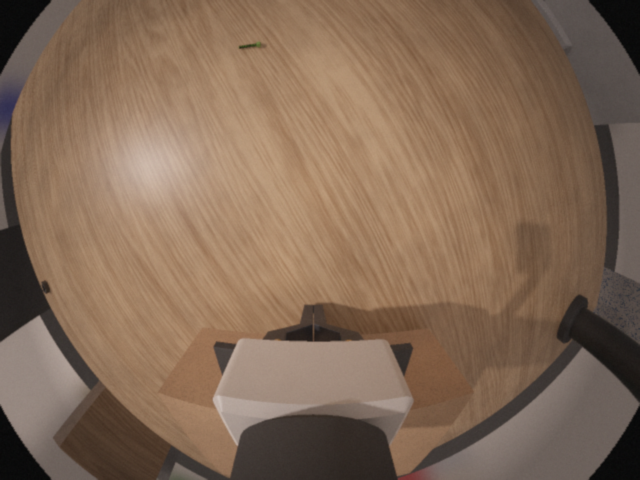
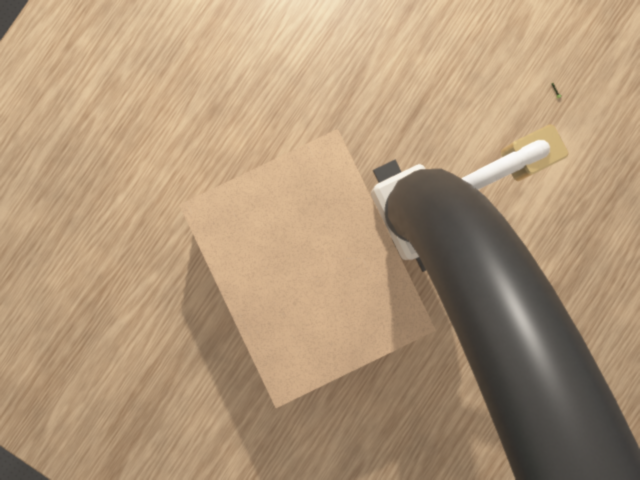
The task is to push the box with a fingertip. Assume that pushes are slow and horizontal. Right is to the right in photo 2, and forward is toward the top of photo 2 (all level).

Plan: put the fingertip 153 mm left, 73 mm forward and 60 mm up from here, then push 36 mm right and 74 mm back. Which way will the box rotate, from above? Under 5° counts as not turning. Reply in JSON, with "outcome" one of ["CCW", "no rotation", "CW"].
{"outcome": "no rotation"}

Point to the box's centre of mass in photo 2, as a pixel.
(307, 267)
